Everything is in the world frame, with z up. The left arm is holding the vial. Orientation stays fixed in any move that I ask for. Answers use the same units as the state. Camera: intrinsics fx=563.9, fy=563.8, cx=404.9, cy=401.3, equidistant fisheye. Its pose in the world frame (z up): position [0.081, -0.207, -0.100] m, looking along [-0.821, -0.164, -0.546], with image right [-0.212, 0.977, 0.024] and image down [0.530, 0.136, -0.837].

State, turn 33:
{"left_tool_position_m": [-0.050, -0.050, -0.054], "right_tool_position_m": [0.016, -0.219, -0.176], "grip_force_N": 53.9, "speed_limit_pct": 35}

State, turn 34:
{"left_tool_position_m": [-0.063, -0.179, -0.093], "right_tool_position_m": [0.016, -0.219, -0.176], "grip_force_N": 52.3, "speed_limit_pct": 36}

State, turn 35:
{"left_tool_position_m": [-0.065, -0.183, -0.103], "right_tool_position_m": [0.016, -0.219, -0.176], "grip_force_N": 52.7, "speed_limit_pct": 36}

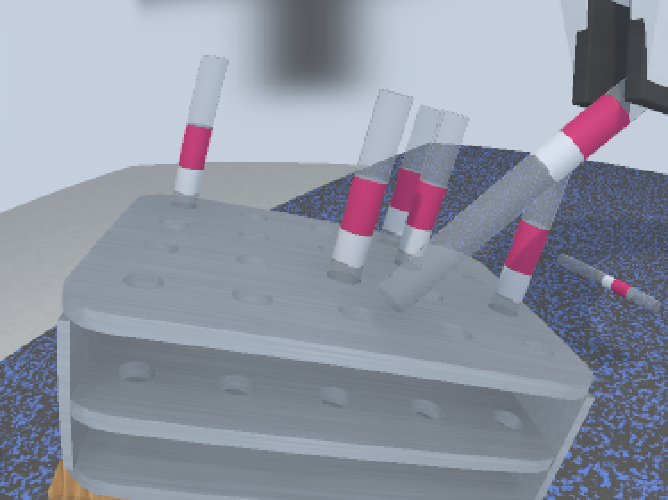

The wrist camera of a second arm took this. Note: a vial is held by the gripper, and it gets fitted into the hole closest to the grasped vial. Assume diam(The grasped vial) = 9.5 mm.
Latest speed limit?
36%
